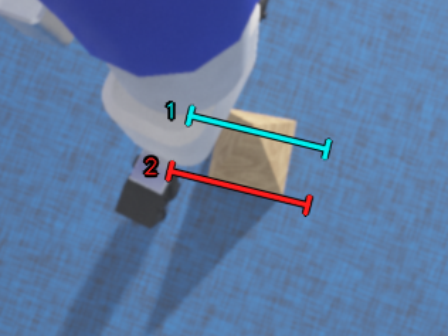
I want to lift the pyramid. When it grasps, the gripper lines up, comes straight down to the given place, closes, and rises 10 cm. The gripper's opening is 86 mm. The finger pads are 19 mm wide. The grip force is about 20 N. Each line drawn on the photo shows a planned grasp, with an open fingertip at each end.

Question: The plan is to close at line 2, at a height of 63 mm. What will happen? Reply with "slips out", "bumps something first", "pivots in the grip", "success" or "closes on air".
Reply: closes on air
